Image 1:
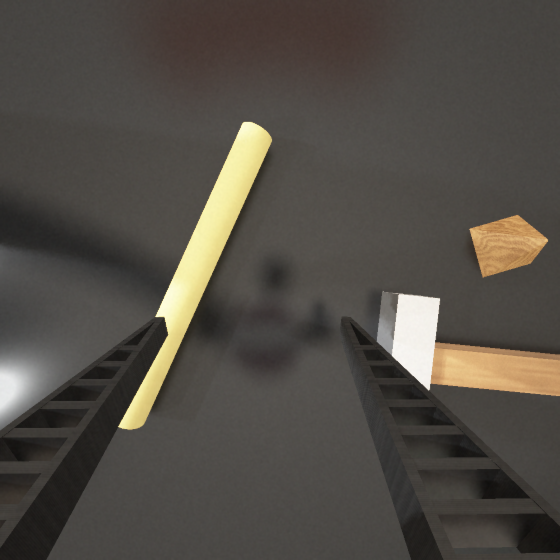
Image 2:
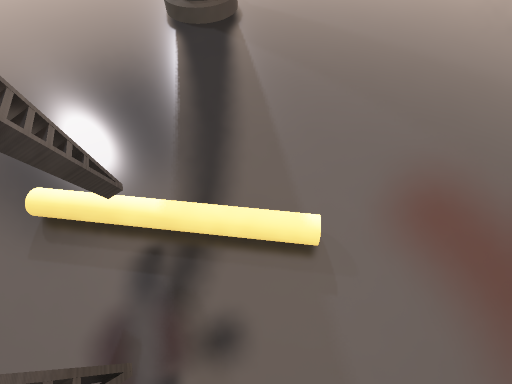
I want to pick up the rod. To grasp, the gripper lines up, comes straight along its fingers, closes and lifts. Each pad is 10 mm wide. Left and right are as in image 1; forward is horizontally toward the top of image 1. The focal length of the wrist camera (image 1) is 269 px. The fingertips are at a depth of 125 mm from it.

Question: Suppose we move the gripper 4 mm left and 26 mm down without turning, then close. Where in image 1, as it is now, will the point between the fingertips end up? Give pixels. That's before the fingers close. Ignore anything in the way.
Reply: (250, 317)

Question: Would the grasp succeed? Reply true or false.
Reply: false

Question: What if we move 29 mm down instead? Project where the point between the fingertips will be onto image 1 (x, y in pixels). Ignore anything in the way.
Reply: (257, 316)

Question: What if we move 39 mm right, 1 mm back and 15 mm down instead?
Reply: (330, 321)

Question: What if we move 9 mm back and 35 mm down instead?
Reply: (258, 329)

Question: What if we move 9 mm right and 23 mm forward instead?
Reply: (274, 276)
